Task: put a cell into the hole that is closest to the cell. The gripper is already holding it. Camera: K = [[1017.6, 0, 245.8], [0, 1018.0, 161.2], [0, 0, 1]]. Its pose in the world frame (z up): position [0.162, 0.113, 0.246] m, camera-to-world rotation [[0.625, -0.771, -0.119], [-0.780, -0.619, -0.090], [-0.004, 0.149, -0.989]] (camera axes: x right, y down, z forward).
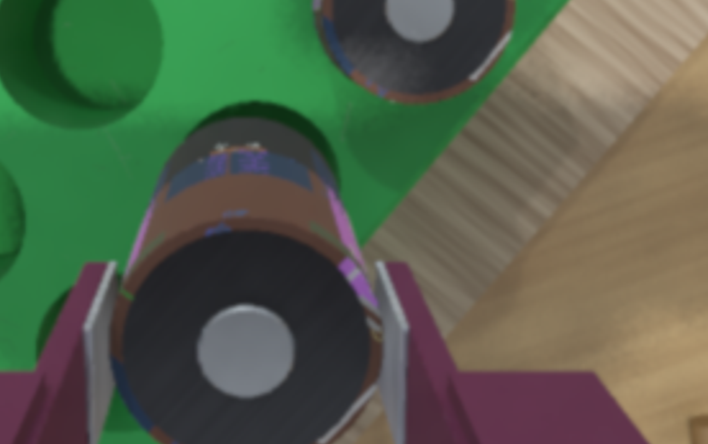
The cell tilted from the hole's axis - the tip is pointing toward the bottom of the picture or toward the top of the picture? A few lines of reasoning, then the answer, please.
Tip at x=246, y=208
50 mm back along its center line: x=246, y=314
If it were straight, that would be at x=244, y=284
The difference has a component of 30.8 px toward the bottom of the picture
At about 7.5 px/mm, that's 30.8 / 7.5 = 4.1 mm
Its rear end leans asin(4.1 / 50) = 5° that way, so its tip points toward the top of the picture
Answer: up
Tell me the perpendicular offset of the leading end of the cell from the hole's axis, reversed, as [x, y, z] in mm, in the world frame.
[1.7, -0.9, 0.0]
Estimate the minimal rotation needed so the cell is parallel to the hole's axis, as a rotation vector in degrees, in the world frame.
[-3, 4, 0]
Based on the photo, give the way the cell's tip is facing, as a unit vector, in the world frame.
[0.06, 0.05, -1.00]
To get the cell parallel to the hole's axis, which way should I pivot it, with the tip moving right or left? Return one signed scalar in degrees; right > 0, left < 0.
0
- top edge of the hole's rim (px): x=255, y=100
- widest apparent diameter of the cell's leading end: 185 px
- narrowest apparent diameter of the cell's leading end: 178 px
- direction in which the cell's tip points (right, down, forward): [0.00, -0.23, 0.97]
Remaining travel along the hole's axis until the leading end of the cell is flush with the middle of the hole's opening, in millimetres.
Can't tell exactly when looking along the axis: probably 7 to 28 mm. A side view would help.
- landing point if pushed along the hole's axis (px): x=246, y=189
